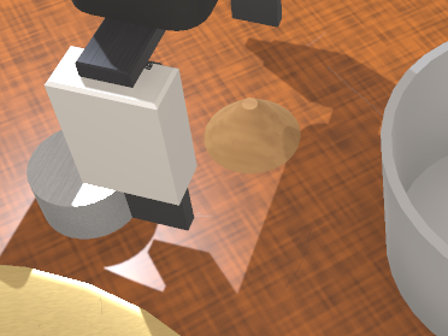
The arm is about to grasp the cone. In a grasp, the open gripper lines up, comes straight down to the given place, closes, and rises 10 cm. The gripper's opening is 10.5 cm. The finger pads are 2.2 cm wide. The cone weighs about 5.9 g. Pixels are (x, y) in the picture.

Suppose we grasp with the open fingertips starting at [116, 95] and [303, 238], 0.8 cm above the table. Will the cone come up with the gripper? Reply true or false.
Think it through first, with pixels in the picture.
Way in: clear.
Between the pads: nothing. They close 0.4 cm to the side of it.
Answer: false
